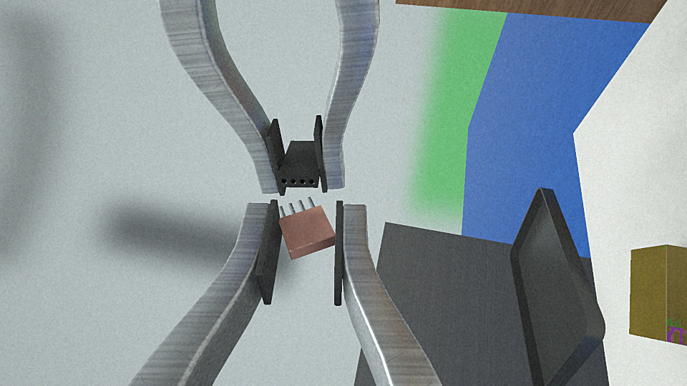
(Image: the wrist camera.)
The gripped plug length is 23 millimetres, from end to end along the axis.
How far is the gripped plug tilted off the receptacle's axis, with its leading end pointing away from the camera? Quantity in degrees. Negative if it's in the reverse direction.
-4

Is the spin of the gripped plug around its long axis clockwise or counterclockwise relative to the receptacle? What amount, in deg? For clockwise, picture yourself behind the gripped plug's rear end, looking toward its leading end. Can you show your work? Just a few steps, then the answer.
Across its leading end, its midline runs from (278, 208) to (310, 197)
Matched to the receptacle, that would run from (278, 206) to (310, 199)
So it's rolled about 9° counterclockwise
Answer: Counterclockwise, 9°

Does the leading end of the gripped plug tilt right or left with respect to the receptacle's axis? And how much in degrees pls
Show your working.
Leading end at (294, 202)
20 mm back along its center line: (311, 241)
If it were straight, that would be at (287, 235)
The difference has a component of 25.0 px right
At about 3.26 px/mm, that's 25.0 / 3.26 = 7.7 mm
Its rear end leans asin(7.7 / 20) = 23° that way, so its leading end points left
Answer: Left, 23°

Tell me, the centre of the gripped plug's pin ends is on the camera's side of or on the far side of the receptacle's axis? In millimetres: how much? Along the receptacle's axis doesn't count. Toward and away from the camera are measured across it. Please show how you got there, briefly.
Leading end at (294, 202), receptacle at (297, 181)
Gap along the axis ≈ 12.7 mm
Pushed straight in, it lands at (298, 186)
Its miss has a component of 4.6 px away from the camera
Scale that way ≈ 2.32 px/mm
Offset = 4.6 / 2.32 = 2.0 mm
Answer: Far side, 2.0 mm

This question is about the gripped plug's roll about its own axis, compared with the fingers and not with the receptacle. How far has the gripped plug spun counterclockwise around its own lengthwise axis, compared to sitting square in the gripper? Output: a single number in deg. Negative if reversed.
7

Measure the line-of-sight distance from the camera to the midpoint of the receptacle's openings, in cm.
13.9 cm

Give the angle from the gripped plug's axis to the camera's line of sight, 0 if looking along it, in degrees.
40°

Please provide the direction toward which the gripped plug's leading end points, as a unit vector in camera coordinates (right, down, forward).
[-0.35, -0.58, 0.74]

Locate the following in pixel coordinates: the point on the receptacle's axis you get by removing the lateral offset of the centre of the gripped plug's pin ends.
(293, 197)
